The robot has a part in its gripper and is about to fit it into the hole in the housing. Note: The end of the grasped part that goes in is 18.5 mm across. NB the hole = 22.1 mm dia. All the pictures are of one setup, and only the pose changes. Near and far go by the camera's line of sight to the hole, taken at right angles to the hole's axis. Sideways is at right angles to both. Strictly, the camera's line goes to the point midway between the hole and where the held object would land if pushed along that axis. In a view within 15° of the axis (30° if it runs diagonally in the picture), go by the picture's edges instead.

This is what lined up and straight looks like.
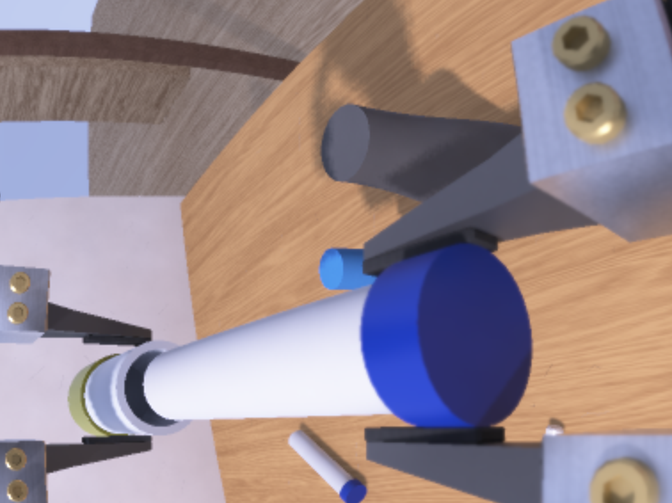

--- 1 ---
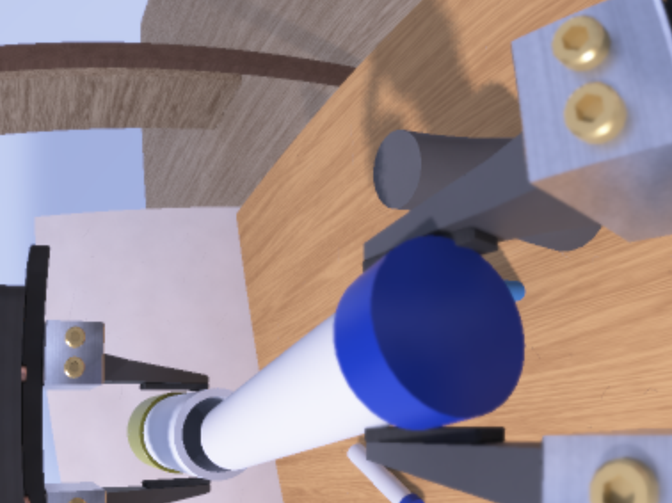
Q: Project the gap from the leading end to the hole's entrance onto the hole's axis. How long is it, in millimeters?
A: 10.2 mm

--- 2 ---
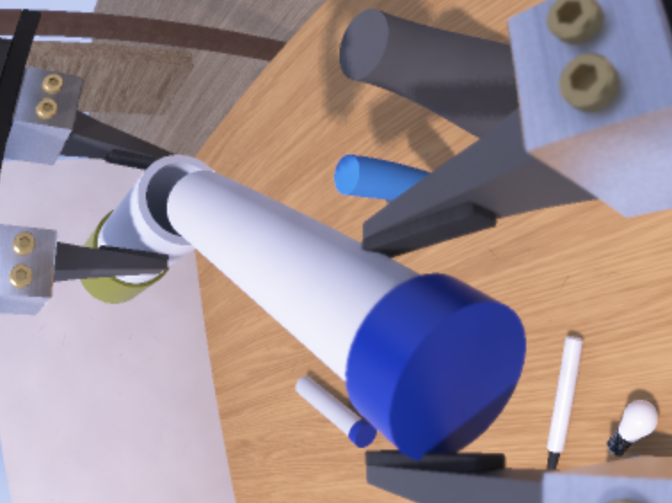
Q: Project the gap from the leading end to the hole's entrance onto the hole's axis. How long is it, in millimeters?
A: 8.4 mm

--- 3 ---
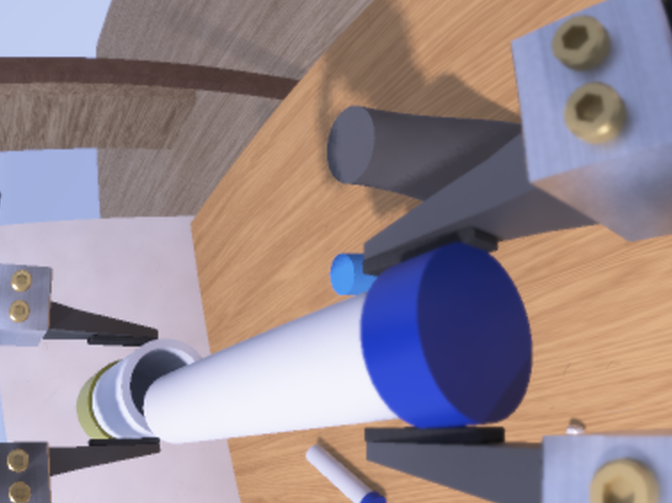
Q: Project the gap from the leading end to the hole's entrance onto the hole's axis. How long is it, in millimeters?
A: 6.2 mm

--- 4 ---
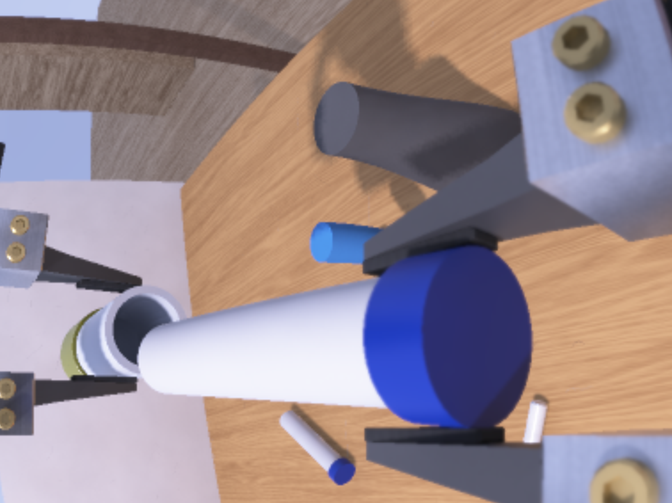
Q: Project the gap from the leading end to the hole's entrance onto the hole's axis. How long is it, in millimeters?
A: 20.1 mm
